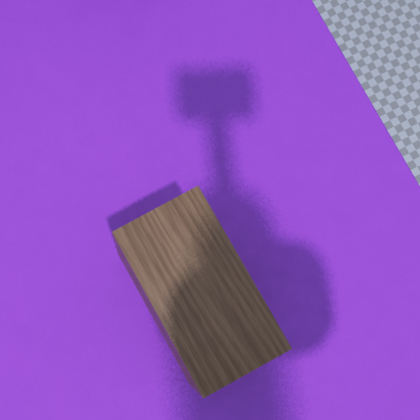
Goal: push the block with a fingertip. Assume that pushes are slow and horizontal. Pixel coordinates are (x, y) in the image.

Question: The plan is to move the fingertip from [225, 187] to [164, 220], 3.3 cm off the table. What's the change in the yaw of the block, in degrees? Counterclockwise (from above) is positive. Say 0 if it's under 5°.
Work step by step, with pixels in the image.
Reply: In the image, it goes mostly left.
The center of mass is at [193, 295].
The push's line passes above the center of mass.
Pushing left, above the center of mass, turns it counterclockwise.
Answer: 26
